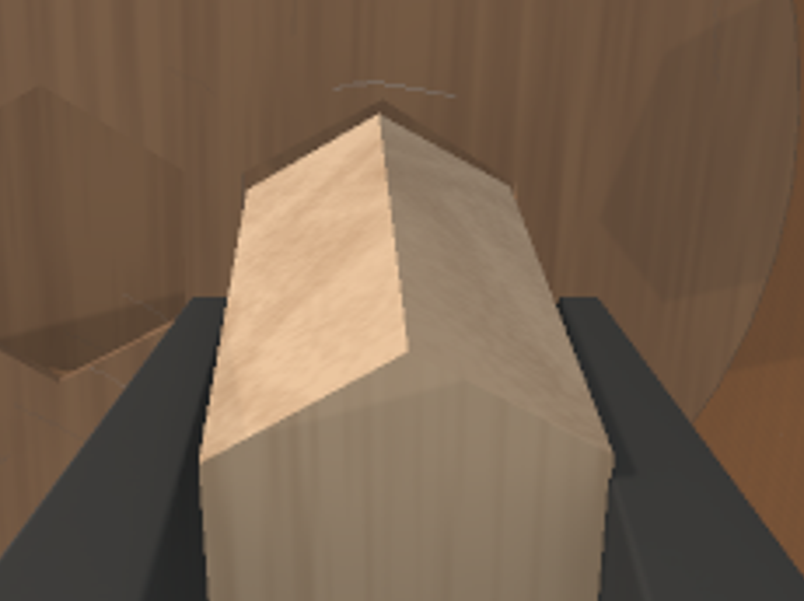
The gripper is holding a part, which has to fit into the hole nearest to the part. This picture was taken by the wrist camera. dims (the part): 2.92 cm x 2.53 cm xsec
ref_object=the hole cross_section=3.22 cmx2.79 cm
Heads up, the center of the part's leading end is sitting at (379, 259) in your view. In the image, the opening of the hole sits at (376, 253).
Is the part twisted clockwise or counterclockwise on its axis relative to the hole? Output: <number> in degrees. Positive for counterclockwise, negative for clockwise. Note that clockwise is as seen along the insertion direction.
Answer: +2
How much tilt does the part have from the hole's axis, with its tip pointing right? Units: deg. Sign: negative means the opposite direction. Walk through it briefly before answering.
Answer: Tip at (379, 259)
50 mm back along its center line: (405, 549)
If it were straight, that would be at (370, 501)
The difference has a component of 37.8 px right
At about 15.75 px/mm, that's 37.8 / 15.75 = 2.4 mm
Its back end leans asin(2.4 / 50) = 3° that way, so its tip points left
=> -3
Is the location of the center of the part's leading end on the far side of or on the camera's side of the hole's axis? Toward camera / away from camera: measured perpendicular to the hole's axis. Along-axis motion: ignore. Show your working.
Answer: Tip at (379, 259), hole at (376, 253)
Gap along the axis ≈ 6.9 mm
Pushed straight in, it lands at (380, 238)
Its miss has a component of 15.4 px towards the camera
Scale that way ≈ 9.22 px/mm
Offset = 15.4 / 9.22 = 1.7 mm
=> Camera's side
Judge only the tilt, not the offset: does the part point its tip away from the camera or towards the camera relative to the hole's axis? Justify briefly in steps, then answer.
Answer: Tip at (379, 259)
50 mm back along its center line: (405, 549)
If it were straight, that would be at (370, 501)
The difference has a component of 47.9 px away from the camera
At about 13.82 px/mm, that's 47.9 / 13.82 = 3.5 mm
Its back end leans asin(3.5 / 50) = 4° that way, so its tip points towards the camera
=> Towards
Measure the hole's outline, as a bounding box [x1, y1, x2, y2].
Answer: [242, 108, 514, 387]
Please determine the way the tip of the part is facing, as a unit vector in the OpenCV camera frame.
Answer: [-0.04, -0.44, 0.89]
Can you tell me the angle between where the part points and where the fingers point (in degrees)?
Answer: 12°
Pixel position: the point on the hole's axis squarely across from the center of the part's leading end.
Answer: (375, 274)
